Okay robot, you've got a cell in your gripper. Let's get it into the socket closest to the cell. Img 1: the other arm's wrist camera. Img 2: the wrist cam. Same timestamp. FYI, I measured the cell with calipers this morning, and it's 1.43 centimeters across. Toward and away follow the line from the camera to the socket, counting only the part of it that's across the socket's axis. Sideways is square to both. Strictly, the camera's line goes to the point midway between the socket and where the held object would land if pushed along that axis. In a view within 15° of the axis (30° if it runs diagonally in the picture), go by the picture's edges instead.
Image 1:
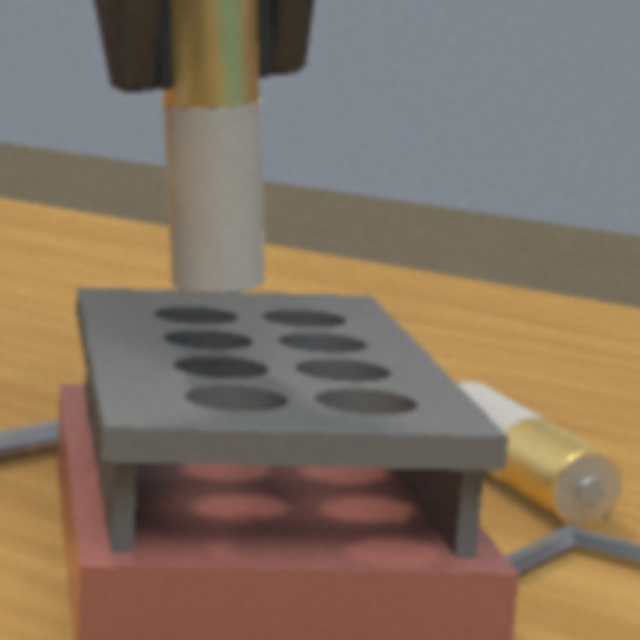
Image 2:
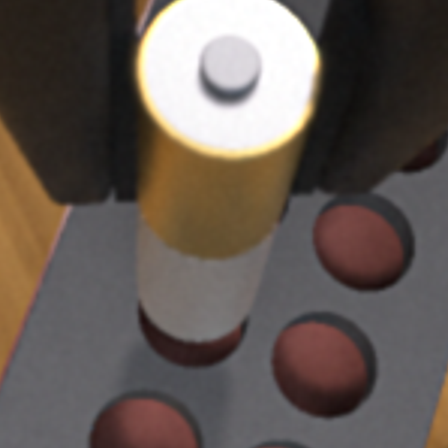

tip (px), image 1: (218, 283)
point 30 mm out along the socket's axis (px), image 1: (232, 173)
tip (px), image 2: (196, 285)
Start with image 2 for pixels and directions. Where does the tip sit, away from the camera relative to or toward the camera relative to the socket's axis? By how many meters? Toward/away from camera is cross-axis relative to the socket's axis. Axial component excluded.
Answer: toward, 0.0014 m
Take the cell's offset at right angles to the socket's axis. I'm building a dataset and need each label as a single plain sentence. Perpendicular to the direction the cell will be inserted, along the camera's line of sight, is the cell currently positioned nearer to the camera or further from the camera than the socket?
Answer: It is positioned nearer to the camera.
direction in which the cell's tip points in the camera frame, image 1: [0.05, 0.96, 0.28]
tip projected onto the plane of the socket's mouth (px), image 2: (181, 318)
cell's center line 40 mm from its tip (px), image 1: (208, 16)
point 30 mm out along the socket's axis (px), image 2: (235, 227)
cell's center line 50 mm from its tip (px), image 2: (229, 70)
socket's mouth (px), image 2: (193, 314)
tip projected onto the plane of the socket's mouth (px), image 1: (213, 368)
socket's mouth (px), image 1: (221, 366)
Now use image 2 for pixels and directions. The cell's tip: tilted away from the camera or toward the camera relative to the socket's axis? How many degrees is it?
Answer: away, 2.8°
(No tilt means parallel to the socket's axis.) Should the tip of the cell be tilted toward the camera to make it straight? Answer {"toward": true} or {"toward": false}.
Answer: {"toward": true}
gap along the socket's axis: 0.0134 m
